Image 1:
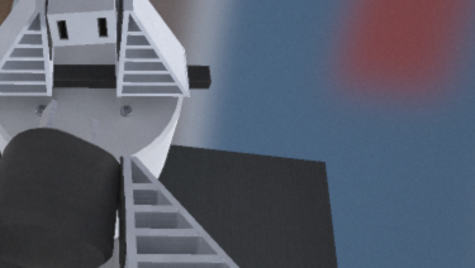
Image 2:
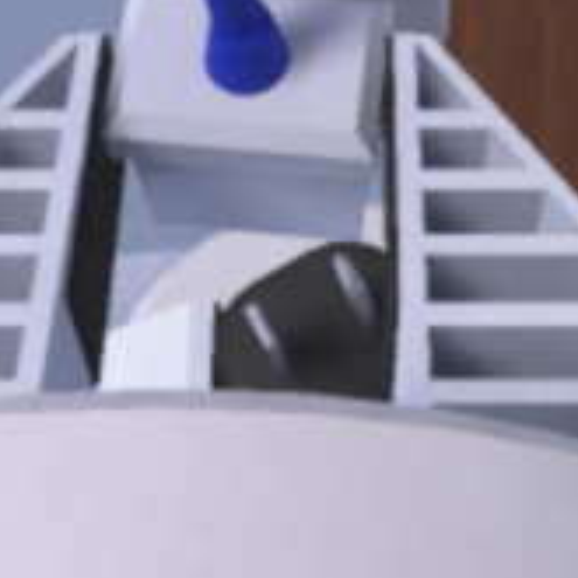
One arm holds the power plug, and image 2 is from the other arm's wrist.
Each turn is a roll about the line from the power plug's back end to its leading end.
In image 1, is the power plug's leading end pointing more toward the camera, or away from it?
Away
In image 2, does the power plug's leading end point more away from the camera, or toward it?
Toward
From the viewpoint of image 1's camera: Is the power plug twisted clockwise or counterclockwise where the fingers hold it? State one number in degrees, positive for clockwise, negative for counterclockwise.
30
